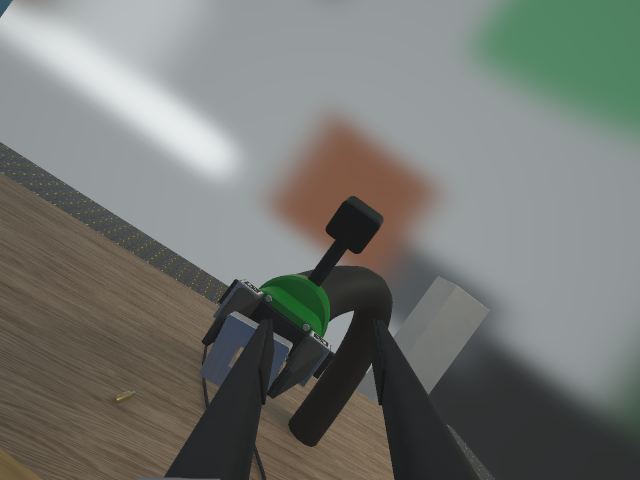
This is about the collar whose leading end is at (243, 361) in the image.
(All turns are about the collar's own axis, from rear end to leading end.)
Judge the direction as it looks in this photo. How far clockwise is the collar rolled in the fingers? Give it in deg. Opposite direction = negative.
-9
